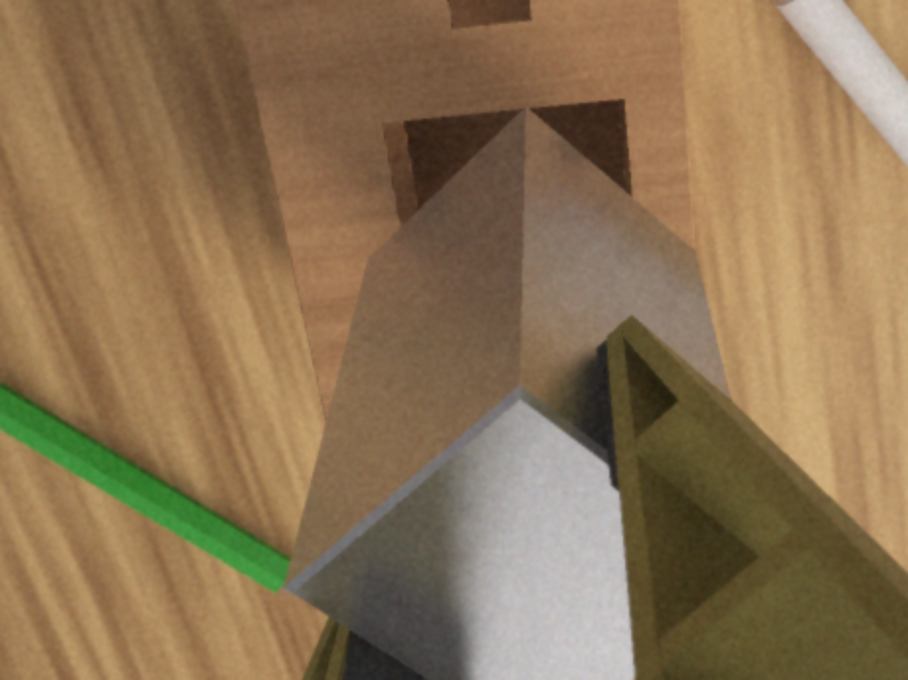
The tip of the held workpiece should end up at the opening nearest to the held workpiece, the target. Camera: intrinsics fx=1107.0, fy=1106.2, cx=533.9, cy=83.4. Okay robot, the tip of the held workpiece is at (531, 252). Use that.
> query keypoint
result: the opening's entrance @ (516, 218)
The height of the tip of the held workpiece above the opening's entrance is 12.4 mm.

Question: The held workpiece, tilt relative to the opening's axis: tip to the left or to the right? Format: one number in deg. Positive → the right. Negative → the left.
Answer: 1
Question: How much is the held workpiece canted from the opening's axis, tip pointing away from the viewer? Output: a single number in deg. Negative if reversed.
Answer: -2
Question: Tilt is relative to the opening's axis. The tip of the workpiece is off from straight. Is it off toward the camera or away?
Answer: toward
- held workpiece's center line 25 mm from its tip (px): (530, 342)
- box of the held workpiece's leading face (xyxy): [375, 110, 687, 378]
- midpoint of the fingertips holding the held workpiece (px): (534, 492)
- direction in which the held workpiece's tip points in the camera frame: [0.00, -0.40, 0.92]
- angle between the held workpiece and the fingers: 6 degrees
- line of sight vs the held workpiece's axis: 32 degrees
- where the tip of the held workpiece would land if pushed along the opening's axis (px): (530, 217)
